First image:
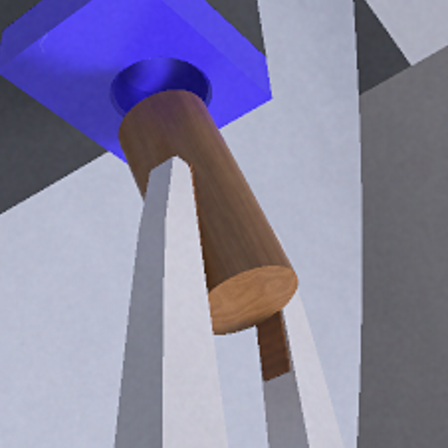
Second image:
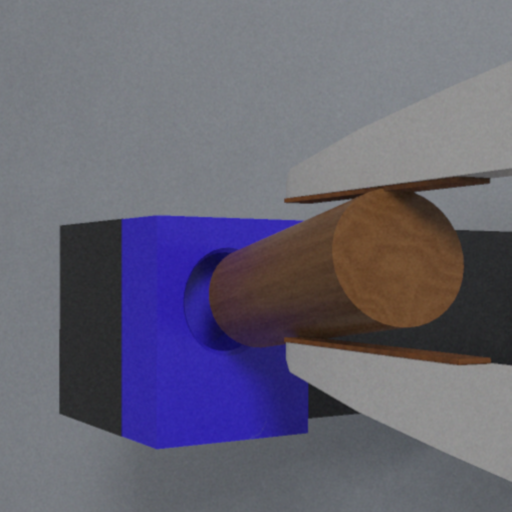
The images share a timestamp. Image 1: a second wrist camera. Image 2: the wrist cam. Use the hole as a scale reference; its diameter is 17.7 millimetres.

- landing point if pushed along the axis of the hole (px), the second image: [230, 295]
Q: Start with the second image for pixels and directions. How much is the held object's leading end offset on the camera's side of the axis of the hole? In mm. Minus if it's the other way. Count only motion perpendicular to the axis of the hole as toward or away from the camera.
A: -0.5
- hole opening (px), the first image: [161, 94]
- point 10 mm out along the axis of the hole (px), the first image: [161, 134]
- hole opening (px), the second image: [228, 301]
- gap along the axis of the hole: 6.9 mm
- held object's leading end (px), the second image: [256, 297]
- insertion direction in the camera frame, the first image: [0.05, -0.71, 0.70]
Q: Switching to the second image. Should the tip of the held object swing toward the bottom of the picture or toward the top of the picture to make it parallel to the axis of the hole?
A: up
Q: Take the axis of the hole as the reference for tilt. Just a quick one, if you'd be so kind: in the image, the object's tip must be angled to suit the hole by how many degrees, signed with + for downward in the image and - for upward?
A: -8.1°
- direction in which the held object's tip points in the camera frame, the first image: [-0.25, -0.63, 0.73]
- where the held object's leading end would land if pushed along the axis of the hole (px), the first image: [162, 98]
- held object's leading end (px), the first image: [163, 126]
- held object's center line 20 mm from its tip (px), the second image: [315, 280]
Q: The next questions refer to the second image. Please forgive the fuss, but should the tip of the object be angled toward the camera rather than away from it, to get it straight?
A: Yes
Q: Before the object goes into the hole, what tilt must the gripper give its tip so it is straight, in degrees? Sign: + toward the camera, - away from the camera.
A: +16.4°
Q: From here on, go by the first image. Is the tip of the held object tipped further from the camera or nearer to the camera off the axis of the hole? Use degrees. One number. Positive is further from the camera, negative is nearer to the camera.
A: 3.3
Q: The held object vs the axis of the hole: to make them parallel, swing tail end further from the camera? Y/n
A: yes
